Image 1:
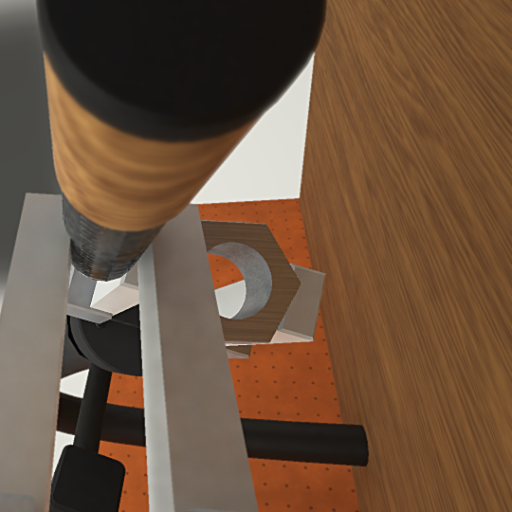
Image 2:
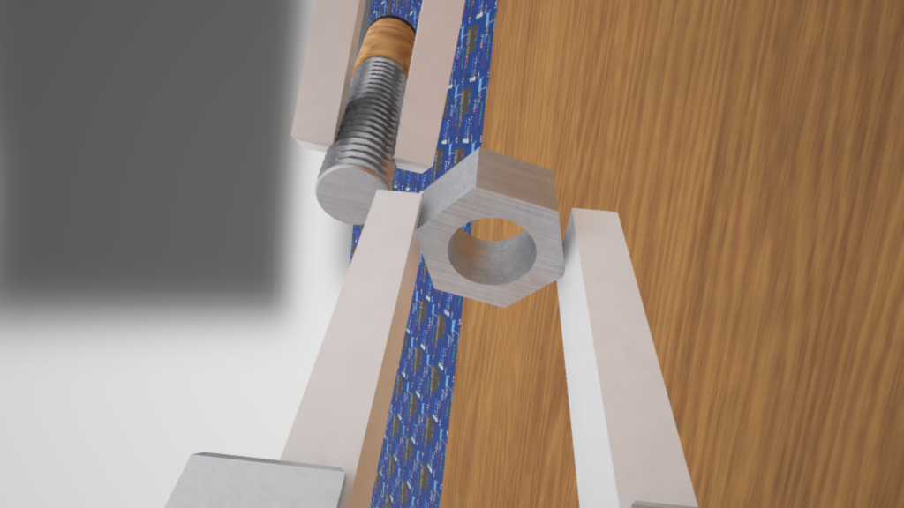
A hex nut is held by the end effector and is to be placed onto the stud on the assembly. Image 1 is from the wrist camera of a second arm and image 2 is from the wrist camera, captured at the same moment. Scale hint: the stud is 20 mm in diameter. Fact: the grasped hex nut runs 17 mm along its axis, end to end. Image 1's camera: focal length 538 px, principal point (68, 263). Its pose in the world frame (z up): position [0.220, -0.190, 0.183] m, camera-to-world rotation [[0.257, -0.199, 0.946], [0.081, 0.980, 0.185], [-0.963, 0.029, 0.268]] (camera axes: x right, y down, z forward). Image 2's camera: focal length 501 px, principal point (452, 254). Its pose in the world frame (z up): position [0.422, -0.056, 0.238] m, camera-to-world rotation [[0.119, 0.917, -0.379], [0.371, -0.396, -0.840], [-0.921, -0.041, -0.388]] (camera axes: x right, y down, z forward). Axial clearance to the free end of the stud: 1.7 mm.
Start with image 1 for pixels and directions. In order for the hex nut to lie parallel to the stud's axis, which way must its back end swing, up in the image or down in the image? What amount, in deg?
Up, 1 degree
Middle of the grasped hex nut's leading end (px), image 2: (493, 210)
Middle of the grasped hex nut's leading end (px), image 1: (234, 280)
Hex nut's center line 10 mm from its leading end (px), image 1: (220, 285)
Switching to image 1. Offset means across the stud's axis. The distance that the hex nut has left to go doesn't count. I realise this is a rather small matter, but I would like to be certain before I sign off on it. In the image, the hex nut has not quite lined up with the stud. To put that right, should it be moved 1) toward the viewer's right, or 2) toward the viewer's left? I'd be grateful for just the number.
2
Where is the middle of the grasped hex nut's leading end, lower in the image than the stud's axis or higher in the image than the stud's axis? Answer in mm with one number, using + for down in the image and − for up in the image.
9.2
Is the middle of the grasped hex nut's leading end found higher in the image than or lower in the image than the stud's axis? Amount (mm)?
Lower, 9.2 mm
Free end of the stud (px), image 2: (352, 197)
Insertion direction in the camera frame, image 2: [0.01, -0.69, 0.72]
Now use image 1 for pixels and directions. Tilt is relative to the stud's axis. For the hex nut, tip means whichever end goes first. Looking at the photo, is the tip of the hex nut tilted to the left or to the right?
To the right.
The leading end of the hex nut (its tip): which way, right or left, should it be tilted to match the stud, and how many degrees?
Left, 5°
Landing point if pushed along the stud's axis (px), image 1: (236, 279)
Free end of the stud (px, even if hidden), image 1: (102, 244)
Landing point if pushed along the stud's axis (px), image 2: (493, 206)
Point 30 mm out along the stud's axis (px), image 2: (330, 283)
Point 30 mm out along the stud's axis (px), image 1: (96, 262)
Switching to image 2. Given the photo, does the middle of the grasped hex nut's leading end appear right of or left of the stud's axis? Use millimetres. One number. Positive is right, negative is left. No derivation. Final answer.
36.0
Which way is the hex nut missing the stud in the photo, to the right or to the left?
It's missing it to the right.
